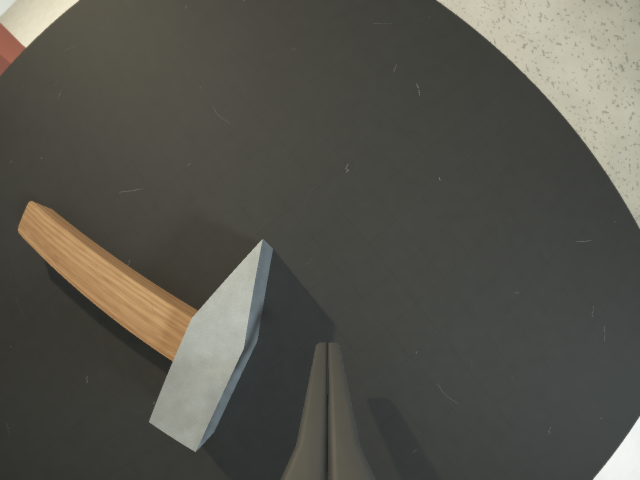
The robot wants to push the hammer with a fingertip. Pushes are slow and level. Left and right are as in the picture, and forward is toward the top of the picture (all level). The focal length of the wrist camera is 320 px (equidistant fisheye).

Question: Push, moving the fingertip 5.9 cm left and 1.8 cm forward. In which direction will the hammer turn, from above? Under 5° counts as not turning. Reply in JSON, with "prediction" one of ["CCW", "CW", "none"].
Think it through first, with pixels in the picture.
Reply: The push goes from (327, 346) to (207, 306).
In the picture, it goes mostly left.
The center of mass is at (198, 352). Projected to the push's height, it's at (191, 355).
The push's line passes above the center of mass.
Pushing left, above the center of mass, turns it counterclockwise.
Answer: {"prediction": "CCW"}

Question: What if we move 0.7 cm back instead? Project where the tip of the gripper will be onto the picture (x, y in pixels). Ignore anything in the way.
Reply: (327, 360)

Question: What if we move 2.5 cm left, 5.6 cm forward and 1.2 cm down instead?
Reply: (280, 233)

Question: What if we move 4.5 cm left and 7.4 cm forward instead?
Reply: (238, 196)

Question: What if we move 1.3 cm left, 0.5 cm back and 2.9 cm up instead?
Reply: (293, 369)
